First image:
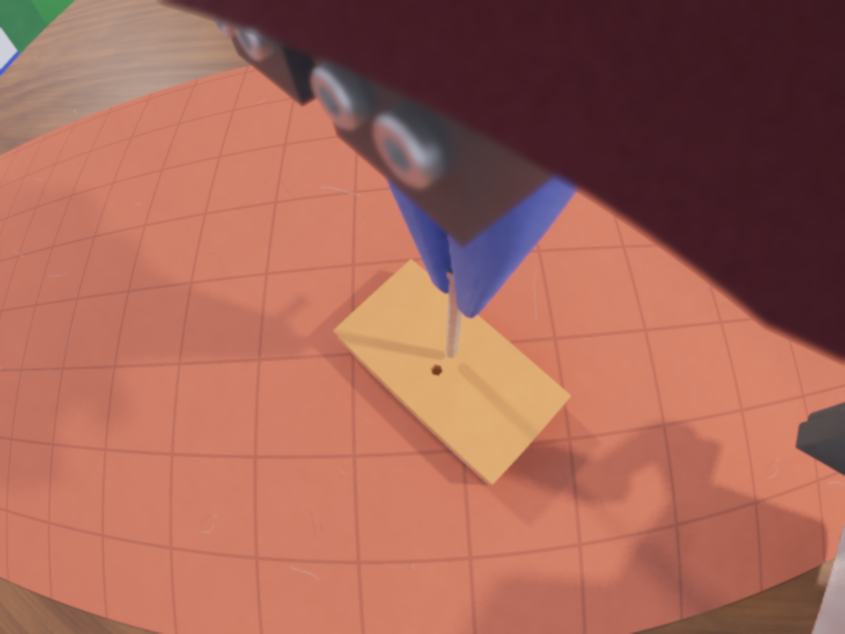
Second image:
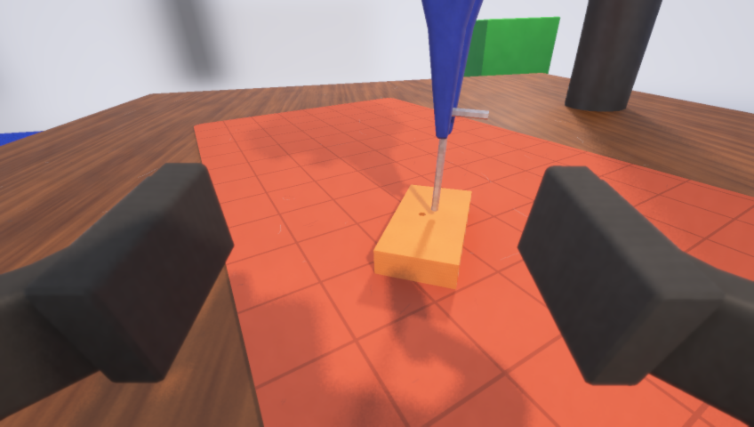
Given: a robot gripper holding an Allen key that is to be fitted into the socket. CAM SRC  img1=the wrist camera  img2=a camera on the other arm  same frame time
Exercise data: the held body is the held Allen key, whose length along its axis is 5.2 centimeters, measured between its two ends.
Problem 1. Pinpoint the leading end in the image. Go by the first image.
[451, 353]
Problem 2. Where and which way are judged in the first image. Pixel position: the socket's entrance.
[436, 370]
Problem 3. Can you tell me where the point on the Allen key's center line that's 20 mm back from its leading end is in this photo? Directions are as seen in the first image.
[453, 328]
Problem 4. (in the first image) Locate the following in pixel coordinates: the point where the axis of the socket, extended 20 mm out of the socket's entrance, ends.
[434, 350]
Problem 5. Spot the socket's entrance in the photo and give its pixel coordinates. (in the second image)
[422, 214]
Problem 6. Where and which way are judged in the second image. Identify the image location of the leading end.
[434, 210]
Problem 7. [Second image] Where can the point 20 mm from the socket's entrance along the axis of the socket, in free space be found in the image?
[423, 179]
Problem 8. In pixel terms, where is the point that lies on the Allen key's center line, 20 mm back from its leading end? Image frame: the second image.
[438, 174]
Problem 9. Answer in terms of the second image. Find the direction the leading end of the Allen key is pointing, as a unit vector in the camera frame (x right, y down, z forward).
[-0.01, 0.86, 0.51]
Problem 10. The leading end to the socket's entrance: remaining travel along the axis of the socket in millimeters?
3.5 mm
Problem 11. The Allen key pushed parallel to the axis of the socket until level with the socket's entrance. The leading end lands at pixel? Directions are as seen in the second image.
[434, 216]
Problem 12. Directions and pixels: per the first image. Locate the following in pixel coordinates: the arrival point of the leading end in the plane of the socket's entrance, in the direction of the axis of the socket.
[451, 356]
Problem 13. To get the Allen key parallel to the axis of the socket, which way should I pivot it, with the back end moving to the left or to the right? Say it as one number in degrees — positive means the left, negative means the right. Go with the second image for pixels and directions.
3
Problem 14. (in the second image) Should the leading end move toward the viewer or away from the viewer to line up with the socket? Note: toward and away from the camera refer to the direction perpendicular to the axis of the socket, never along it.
away
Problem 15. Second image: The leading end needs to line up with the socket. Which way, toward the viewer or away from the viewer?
away
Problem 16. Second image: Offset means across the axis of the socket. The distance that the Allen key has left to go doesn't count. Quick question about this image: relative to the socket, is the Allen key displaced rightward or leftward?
It's displaced rightward.
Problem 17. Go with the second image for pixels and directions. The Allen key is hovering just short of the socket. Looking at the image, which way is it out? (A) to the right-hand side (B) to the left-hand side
A
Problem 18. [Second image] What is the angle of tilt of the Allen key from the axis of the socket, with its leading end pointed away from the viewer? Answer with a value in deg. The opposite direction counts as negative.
1
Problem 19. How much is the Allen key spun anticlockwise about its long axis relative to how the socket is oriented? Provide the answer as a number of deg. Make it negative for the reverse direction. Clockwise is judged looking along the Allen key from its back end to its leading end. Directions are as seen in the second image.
-1
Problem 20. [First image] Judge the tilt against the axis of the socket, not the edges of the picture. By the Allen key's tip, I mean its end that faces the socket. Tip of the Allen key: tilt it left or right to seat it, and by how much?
Right by 2°
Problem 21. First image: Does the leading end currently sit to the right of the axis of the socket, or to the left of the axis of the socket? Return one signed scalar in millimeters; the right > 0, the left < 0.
4.9
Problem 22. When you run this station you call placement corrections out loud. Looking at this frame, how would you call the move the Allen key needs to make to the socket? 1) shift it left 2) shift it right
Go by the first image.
1
